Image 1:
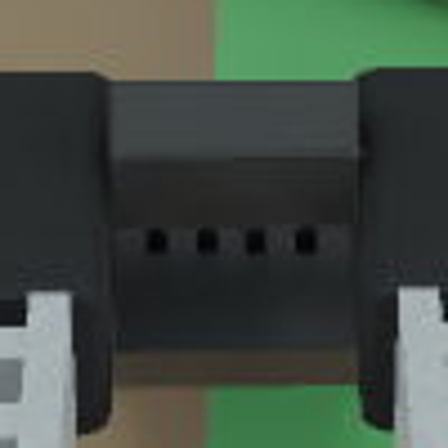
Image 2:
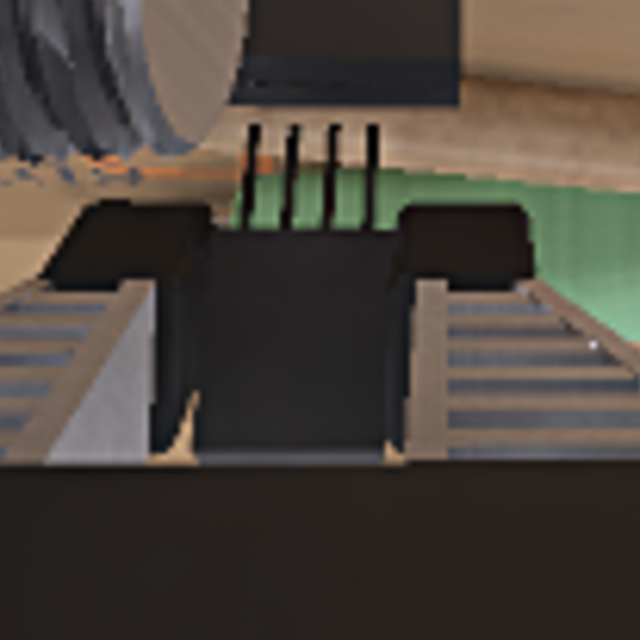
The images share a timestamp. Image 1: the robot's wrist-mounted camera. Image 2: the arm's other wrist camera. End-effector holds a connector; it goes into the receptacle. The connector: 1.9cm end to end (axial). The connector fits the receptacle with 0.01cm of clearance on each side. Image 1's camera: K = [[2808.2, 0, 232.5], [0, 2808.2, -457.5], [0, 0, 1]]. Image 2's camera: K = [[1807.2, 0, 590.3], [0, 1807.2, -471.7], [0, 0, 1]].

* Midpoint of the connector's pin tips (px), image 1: (231,227)
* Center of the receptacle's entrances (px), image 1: (231,242)
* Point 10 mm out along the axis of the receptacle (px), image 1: (231,190)
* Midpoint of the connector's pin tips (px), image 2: (314,125)
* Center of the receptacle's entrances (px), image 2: (317,83)
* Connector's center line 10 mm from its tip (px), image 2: (301,290)
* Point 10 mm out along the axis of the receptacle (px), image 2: (306,244)
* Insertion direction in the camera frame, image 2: [-0.01, -0.83, 0.55]
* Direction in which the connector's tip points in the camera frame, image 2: [-0.01, -0.83, 0.55]
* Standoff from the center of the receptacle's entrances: 2.7 mm
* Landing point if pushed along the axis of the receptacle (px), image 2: (317,83)
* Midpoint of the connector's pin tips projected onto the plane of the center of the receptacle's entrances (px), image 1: (231,240)
